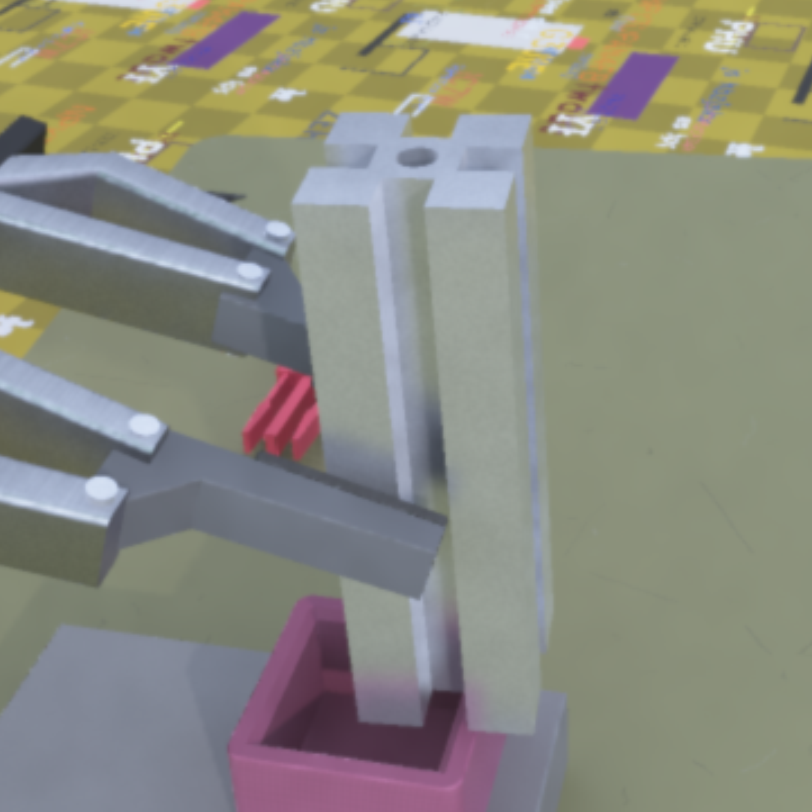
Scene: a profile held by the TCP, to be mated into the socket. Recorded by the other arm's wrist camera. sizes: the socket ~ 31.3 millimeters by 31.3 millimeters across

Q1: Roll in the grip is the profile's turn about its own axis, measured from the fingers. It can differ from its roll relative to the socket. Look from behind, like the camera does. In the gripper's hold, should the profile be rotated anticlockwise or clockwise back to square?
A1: It should be rotated clockwise by 4 degrees.
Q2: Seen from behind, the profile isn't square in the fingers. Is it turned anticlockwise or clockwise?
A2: anticlockwise
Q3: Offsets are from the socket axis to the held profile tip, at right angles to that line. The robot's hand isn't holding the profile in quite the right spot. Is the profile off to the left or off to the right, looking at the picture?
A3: It's off to the right.
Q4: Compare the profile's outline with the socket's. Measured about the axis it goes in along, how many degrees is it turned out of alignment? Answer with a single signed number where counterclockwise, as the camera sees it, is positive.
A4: +4 degrees
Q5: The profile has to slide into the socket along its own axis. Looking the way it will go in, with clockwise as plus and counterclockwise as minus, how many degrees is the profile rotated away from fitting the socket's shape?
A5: -4°
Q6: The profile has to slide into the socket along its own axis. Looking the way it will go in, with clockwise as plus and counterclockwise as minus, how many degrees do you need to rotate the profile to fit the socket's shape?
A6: +4°
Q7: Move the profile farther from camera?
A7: No
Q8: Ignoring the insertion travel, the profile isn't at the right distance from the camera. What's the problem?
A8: It's too far from the camera.
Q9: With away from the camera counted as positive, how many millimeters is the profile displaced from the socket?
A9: 1.8 mm
